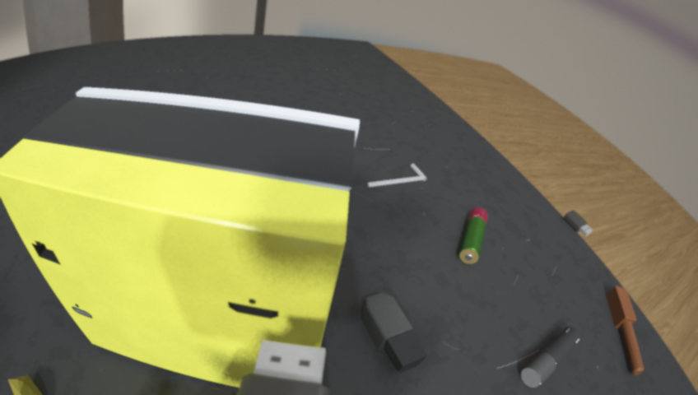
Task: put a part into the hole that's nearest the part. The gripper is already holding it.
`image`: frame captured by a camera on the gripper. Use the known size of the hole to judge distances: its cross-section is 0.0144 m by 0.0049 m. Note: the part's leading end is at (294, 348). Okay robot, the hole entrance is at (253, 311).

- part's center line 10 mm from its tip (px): (286, 389)
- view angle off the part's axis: 65 degrees
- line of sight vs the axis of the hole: 59 degrees
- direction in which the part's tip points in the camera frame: [0.08, -0.63, 0.77]
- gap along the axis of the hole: 15.5 mm
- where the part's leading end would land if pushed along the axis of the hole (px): (303, 293)

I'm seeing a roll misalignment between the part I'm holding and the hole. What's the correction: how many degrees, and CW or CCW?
8° CW

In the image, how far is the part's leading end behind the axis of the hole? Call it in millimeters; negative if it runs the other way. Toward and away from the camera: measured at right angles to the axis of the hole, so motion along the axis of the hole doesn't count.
-14.1

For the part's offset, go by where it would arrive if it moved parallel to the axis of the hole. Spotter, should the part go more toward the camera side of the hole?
No

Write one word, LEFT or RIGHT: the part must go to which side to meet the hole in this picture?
LEFT

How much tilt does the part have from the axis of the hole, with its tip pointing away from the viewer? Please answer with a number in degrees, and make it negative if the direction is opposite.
-2
